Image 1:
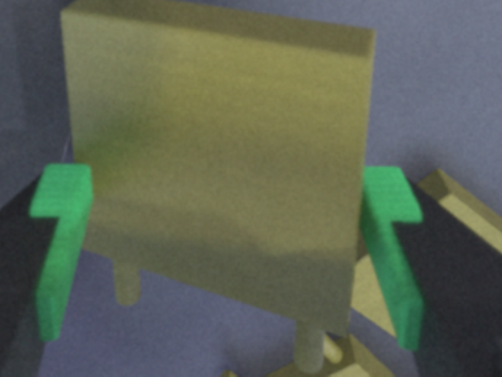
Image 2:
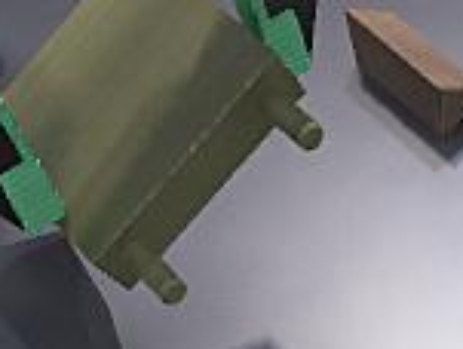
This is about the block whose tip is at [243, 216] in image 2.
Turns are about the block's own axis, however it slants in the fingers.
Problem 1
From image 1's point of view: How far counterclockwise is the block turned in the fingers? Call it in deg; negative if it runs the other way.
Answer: -20

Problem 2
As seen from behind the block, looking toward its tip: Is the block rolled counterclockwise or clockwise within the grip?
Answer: clockwise

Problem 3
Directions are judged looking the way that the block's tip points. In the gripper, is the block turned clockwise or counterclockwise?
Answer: clockwise

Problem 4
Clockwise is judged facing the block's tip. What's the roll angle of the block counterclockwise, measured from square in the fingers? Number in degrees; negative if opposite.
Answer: 20
